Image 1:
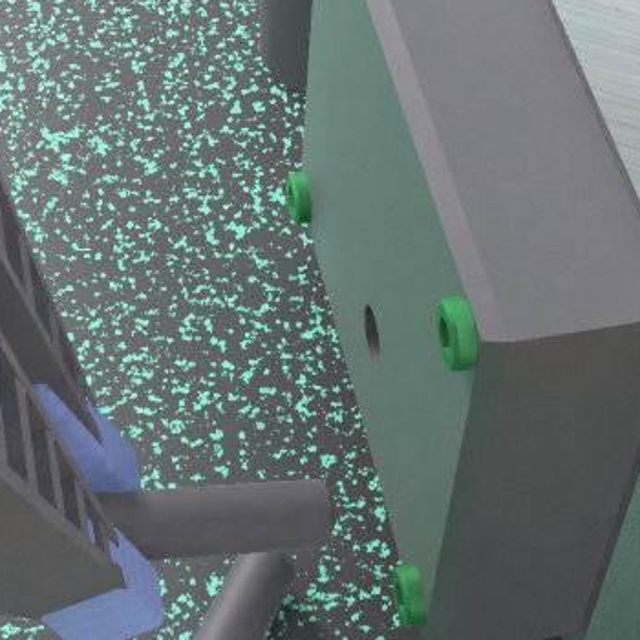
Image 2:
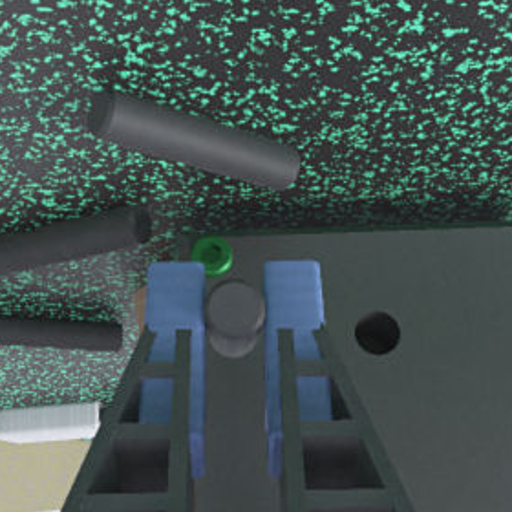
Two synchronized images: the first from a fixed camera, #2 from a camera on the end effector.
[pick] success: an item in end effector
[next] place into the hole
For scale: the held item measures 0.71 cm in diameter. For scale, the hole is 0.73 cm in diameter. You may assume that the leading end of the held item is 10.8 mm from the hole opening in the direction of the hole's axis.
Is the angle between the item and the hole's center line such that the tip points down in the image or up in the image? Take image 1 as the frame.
down
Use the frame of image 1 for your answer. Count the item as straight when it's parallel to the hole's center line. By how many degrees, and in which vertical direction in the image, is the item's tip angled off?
6.1° down
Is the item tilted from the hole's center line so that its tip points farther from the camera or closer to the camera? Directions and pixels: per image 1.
farther
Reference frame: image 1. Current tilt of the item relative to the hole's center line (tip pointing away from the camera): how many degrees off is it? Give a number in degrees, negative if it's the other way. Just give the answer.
9.6
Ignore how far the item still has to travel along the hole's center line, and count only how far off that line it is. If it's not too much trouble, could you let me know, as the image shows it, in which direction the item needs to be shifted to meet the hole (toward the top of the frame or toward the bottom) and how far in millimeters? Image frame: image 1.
Toward the top of the frame, 18 mm
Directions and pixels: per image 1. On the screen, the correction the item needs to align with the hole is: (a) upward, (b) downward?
(a) upward
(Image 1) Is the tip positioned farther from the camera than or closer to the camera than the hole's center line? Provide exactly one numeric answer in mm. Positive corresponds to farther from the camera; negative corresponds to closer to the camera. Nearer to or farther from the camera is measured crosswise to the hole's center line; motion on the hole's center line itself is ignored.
-14
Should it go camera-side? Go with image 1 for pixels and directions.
No.
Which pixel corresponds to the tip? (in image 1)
(325, 513)
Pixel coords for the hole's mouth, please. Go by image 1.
(372, 335)
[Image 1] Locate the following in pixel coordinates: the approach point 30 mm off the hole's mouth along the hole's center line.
(112, 375)
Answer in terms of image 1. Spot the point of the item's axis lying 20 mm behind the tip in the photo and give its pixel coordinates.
(138, 525)
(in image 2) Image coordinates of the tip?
(233, 333)
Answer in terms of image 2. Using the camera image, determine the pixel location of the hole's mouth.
(377, 333)
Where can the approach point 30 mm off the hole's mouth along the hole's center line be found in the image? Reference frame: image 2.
(408, 267)
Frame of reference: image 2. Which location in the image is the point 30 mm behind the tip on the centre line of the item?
(234, 310)
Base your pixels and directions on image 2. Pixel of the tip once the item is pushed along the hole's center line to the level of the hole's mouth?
(233, 352)
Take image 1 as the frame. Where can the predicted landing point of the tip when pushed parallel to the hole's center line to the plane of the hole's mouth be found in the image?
(424, 495)
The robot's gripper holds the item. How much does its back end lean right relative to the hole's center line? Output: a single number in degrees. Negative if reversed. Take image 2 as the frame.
3.3
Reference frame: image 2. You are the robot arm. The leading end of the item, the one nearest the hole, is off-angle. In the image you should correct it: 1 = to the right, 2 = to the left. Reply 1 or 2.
1
